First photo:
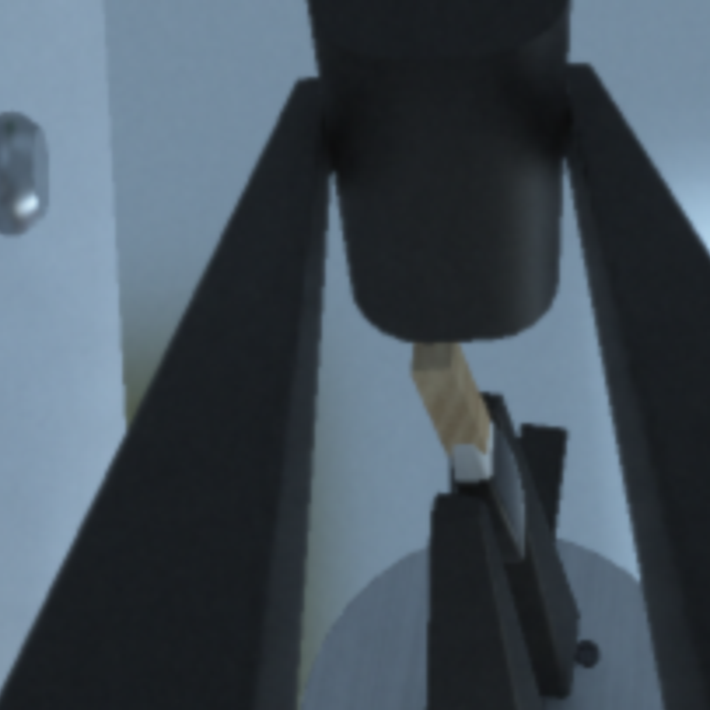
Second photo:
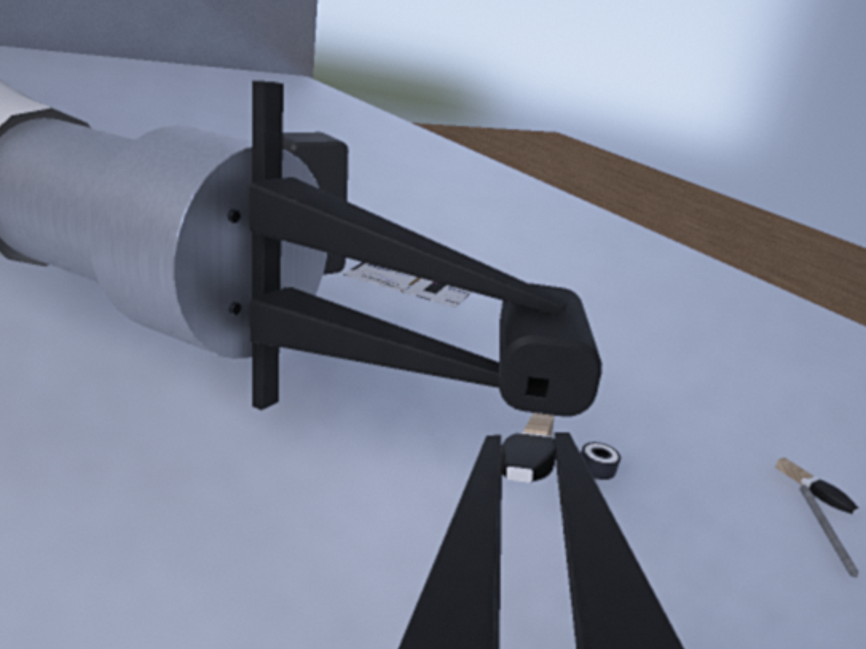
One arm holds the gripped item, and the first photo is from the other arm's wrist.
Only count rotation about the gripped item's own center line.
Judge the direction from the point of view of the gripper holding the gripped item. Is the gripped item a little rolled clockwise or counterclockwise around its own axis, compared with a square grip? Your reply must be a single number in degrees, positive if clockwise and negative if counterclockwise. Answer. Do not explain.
8
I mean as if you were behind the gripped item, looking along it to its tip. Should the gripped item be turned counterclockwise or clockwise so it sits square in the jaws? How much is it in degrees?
8° counterclockwise
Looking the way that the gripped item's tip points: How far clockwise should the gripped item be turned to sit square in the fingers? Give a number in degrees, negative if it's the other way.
-8
